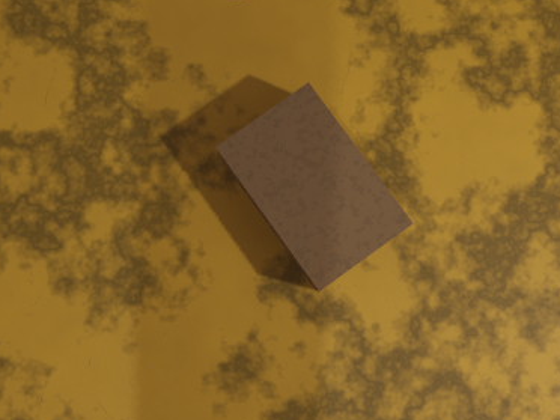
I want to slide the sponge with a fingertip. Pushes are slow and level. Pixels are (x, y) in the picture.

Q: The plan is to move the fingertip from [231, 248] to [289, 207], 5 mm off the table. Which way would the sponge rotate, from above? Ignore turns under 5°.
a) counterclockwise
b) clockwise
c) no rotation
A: c
